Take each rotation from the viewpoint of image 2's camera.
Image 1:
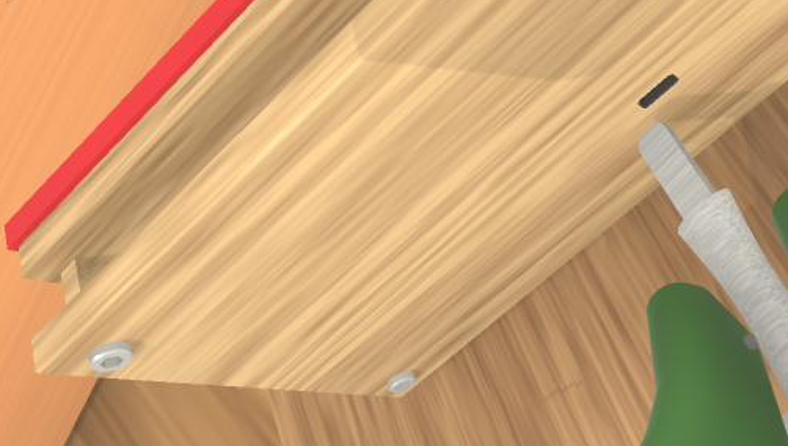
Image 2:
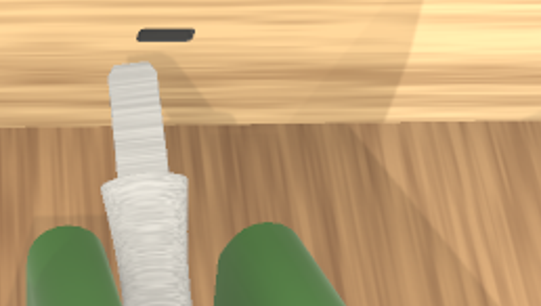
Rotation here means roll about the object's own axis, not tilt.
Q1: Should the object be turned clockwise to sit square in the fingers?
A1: Yes
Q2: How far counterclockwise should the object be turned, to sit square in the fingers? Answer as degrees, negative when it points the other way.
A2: -12
